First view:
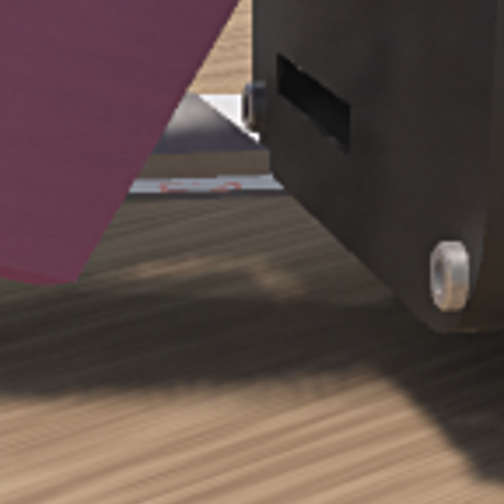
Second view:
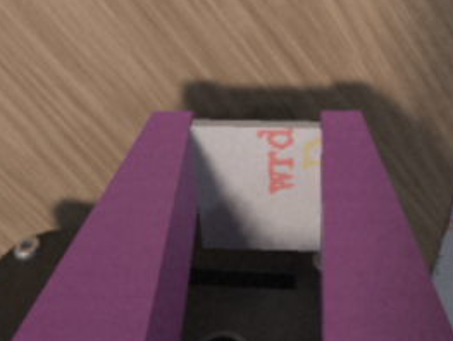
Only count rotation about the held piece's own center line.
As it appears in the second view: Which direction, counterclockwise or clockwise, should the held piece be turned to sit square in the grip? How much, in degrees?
2 degrees counterclockwise
